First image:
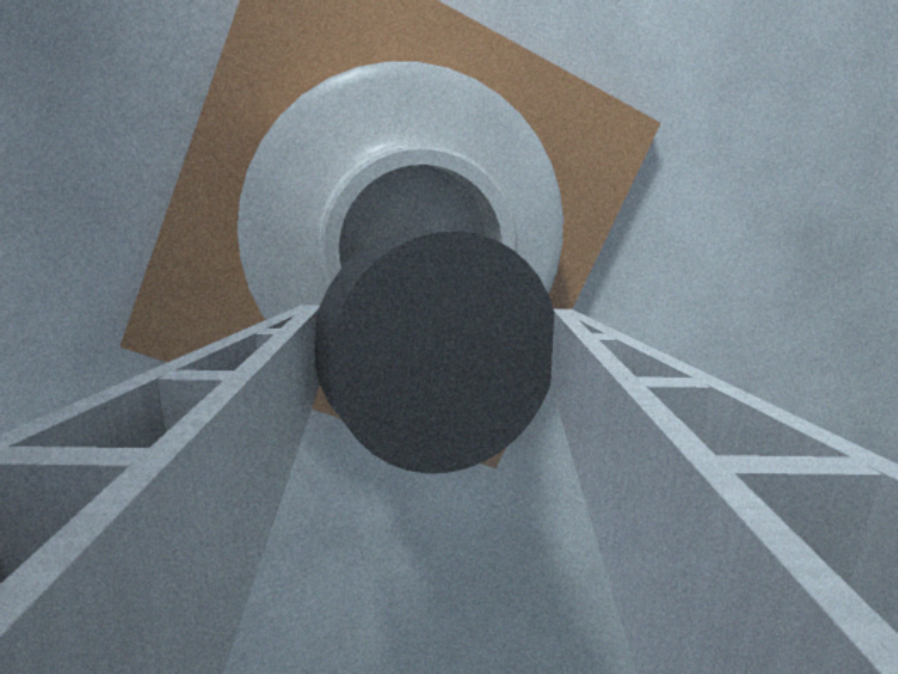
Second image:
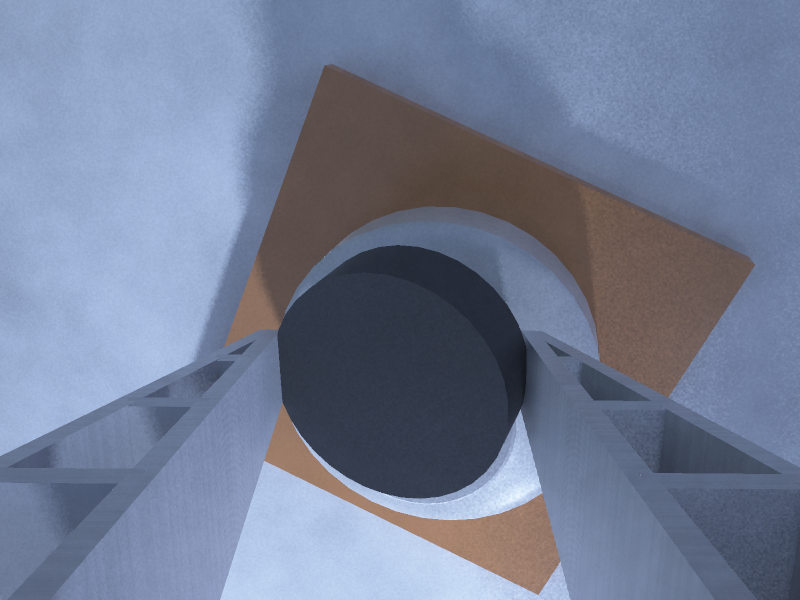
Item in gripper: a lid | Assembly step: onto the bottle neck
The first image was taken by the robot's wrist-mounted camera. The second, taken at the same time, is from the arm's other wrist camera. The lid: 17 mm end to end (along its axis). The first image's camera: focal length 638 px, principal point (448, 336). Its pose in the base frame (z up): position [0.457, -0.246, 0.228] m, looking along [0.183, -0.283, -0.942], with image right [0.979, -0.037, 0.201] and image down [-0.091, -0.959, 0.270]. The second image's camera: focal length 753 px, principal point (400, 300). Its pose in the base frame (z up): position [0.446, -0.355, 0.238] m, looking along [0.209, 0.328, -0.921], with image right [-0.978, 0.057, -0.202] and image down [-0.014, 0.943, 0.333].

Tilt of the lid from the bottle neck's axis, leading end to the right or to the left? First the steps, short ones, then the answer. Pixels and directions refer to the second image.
Leading end at (414, 355)
10 mm back along its center line: (397, 376)
If it were straight, that would be at (405, 374)
The difference has a component of 7.4 px to the left
At about 4.76 px/mm, that's 7.4 / 4.76 = 1.6 mm
Its rear end leans asin(1.6 / 10) = 9° that way, so its leading end points to the right
Answer: right
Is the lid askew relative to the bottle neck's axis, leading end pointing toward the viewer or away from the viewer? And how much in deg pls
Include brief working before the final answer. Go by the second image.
If it were straight, the lid would be seen about 26° from end-on
It's seen about 35° from end-on
Its rear end leans 35 - 26 = 9° away from the viewer, so its leading end points toward the viewer
Answer: toward, 9°
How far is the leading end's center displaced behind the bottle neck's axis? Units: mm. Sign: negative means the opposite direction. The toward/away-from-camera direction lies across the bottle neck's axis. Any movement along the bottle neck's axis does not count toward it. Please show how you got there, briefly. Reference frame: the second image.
The second image: leading end at (414, 355), bottle neck at (416, 422)
The first image: leading end at (424, 341), bottle neck at (422, 250)
Let g be the gap along the axis, d the offset away from the second image's camera, and s the offset to the right in the second image
s ≈ -6.3 mm
In the second image it looks -13.5 mm out along the axis: 0.51 g + 0.86 d + 0.03 s = -13.5
In the first image it looks 15.7 mm across the axis (down is positive): -0.93 d + 0.36 s = 15.7
Solving: g = 6.5 mm, d = -19.3 mm
Answer: -19.3
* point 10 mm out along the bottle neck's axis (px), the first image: (430, 256)
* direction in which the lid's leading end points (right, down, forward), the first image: [-0.39, -0.19, 0.90]
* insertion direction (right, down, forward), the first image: [-0.20, -0.27, 0.94]
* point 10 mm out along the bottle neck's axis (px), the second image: (408, 443)
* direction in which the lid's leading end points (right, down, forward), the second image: [0.38, -0.38, 0.84]
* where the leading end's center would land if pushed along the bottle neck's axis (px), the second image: (419, 344)
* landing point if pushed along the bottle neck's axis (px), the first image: (419, 333)
